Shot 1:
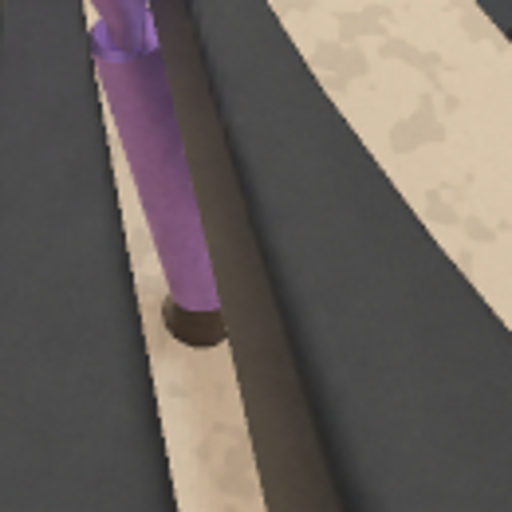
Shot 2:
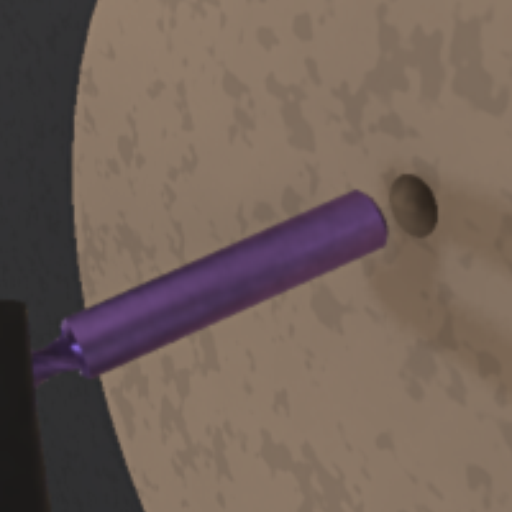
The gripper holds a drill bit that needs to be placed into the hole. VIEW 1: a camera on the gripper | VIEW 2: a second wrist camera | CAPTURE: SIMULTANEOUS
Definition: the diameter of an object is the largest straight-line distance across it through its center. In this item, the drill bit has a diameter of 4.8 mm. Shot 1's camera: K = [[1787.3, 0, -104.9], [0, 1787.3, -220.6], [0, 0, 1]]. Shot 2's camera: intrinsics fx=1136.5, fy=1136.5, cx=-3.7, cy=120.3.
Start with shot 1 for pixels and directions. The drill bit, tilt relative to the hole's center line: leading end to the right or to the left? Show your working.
Leading end at (204, 287)
20 mm back along its center line: (142, 87)
If it were straight, that would be at (247, 126)
The difference has a component of 112.2 px to the left
At about 16.45 px/mm, that's 112.2 / 16.45 = 6.8 mm
Its back end leans asin(6.8 / 20) = 20° that way, so its leading end points to the right
=> Right
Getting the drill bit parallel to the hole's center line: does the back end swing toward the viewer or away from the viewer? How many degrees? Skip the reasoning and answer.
4° toward
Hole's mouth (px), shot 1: (197, 315)
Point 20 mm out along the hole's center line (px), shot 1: (238, 161)
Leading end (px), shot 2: (373, 216)
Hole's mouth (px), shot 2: (413, 205)
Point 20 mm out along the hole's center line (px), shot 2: (197, 266)
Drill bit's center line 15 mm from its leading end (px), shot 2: (196, 295)
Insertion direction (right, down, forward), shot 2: [0.90, -0.18, 0.39]
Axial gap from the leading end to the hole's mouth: 3.9 mm
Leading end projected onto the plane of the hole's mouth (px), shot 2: (412, 205)
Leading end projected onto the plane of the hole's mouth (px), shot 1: (197, 314)
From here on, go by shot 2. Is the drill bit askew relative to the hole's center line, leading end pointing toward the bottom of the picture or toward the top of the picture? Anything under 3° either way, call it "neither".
Up
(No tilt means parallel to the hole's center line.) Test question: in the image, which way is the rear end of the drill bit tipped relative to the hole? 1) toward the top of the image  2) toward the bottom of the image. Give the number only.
2
